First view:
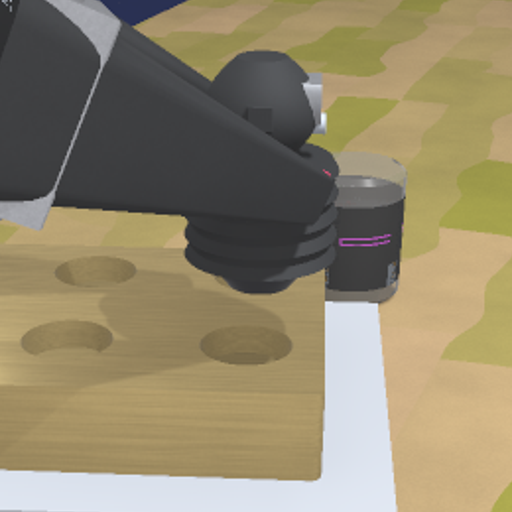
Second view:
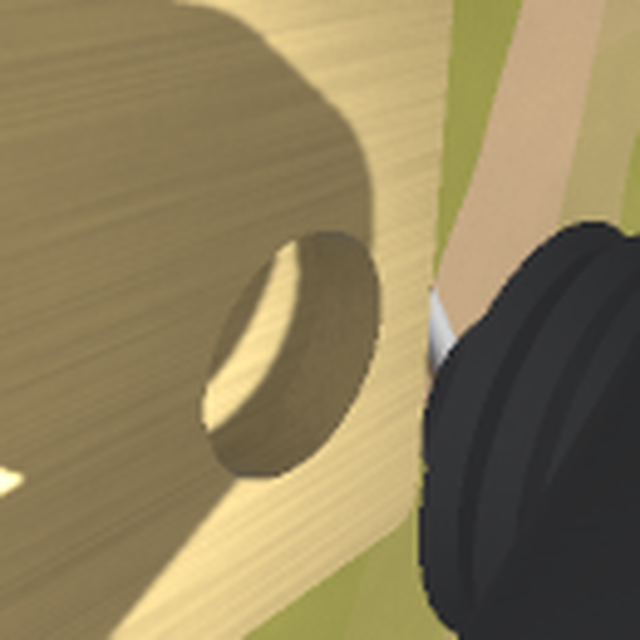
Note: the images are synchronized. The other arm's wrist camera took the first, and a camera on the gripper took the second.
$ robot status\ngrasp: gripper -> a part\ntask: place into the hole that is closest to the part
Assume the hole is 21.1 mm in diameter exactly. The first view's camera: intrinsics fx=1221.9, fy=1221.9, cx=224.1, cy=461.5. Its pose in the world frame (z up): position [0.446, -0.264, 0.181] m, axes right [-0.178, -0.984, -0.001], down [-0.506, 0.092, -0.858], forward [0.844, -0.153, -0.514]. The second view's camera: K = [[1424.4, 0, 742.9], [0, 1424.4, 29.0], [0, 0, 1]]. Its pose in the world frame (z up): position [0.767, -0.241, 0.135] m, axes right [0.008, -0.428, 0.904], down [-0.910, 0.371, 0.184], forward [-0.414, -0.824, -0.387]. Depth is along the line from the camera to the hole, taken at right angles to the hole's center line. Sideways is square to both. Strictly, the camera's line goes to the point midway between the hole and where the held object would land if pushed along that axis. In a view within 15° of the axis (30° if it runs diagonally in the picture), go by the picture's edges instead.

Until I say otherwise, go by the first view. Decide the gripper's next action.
Move the part 2.8 mm left and 0.5 mm to the far side. Then guide it straight in.
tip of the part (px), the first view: (259, 282)
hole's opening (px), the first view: (246, 344)
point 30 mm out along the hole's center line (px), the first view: (247, 217)
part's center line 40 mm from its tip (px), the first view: (262, 98)
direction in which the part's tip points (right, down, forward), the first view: [0.00, 0.86, 0.51]
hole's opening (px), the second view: (300, 354)
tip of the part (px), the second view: (473, 398)
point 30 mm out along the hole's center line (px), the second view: (613, 463)
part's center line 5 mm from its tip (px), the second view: (525, 416)
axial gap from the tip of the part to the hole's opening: 15.4 mm
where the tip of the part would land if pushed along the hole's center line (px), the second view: (323, 347)
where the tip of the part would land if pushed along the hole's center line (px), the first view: (258, 345)
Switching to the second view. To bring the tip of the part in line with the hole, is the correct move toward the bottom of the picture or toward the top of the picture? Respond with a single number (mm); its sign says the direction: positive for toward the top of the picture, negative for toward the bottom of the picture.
-1.1
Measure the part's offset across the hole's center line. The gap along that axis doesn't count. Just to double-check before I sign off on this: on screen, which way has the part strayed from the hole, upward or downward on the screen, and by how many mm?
Upward, 1.1 mm
